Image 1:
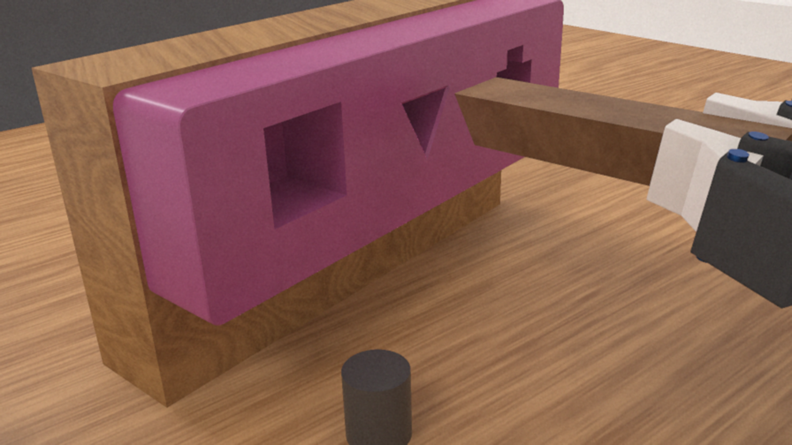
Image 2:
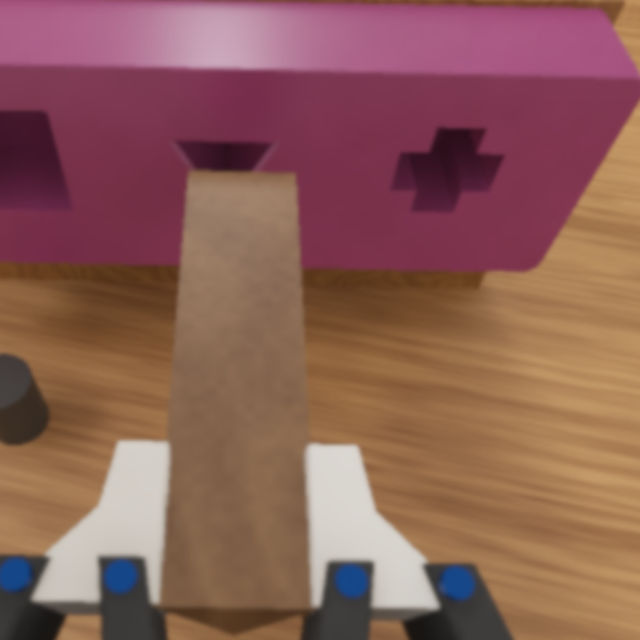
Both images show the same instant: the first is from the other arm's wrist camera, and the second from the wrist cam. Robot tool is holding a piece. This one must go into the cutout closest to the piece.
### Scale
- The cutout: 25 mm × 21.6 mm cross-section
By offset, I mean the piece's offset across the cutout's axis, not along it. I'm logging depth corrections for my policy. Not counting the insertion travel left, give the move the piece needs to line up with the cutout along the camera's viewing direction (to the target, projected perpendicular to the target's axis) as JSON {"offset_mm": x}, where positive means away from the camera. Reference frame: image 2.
{"offset_mm": 6}
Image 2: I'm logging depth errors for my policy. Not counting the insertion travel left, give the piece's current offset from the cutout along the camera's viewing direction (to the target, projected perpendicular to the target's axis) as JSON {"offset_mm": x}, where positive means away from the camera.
{"offset_mm": -6}
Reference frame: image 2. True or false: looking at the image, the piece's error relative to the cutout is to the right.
True
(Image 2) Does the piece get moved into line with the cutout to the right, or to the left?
left
